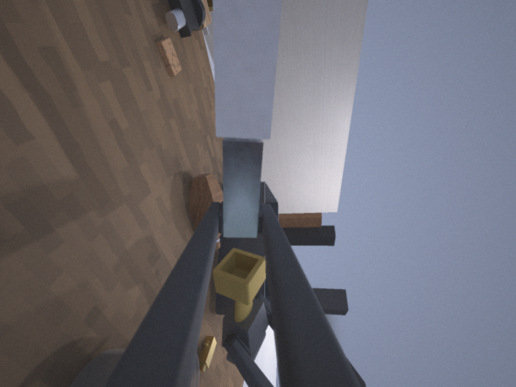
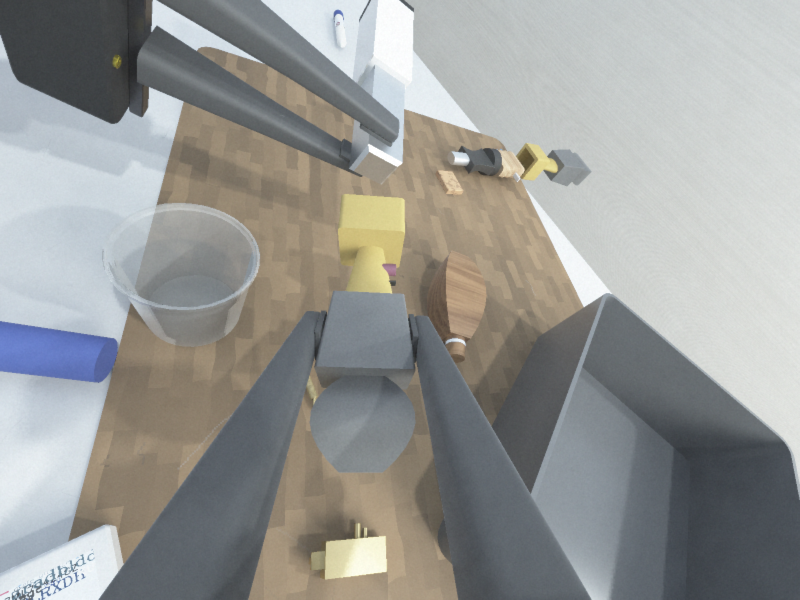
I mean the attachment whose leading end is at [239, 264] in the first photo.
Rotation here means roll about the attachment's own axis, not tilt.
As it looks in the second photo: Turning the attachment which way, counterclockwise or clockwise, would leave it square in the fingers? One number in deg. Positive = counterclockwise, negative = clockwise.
0
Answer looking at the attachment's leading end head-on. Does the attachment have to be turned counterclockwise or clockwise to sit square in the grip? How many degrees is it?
0°
